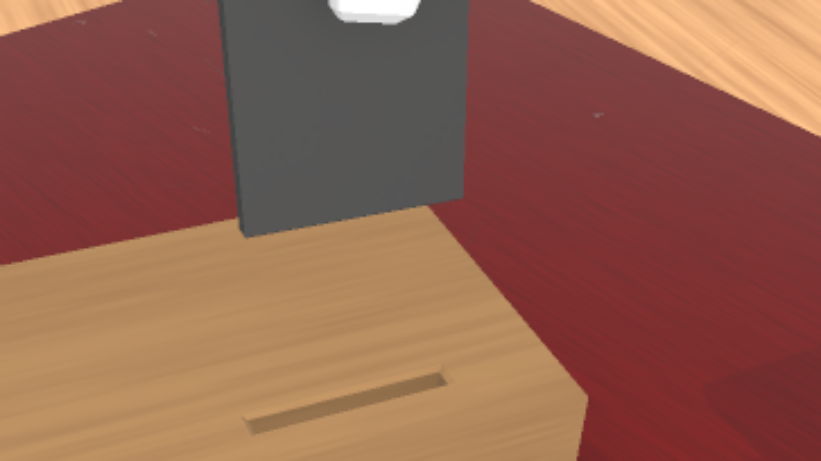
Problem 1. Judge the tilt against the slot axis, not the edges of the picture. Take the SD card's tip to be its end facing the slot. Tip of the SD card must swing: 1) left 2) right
1
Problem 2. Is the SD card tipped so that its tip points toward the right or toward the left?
Its tip points toward the right.
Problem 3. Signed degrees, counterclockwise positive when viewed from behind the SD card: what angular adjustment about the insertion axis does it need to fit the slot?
+2
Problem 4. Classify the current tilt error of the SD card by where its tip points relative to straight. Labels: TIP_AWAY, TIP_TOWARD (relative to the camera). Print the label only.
TIP_TOWARD
